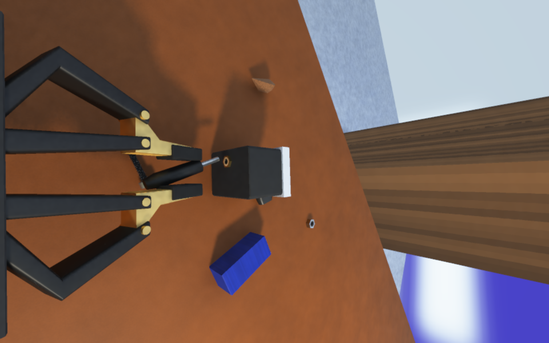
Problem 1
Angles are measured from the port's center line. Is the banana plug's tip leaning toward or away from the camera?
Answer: It's leaning away from the camera.

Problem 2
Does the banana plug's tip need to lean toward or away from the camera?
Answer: It needs to lean toward the camera.

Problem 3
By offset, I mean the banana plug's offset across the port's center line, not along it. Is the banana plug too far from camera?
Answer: Yes

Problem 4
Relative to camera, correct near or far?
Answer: Near

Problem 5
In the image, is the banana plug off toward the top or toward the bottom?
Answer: Top

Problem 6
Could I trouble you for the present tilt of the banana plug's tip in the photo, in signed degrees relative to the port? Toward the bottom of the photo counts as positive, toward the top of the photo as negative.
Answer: -19°

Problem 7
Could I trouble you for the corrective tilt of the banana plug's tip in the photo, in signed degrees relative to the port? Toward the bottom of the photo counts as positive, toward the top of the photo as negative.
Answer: +19°
